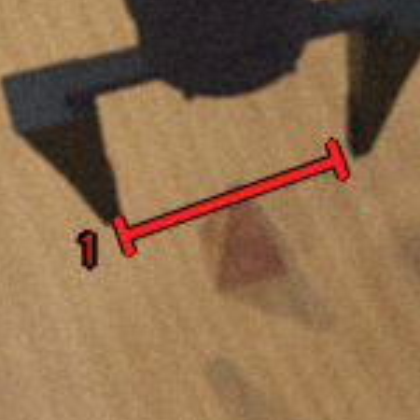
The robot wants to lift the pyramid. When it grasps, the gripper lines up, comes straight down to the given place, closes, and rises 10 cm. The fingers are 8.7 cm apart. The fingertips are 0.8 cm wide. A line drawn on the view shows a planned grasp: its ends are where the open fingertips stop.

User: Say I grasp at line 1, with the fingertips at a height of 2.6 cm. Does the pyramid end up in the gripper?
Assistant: Yes.
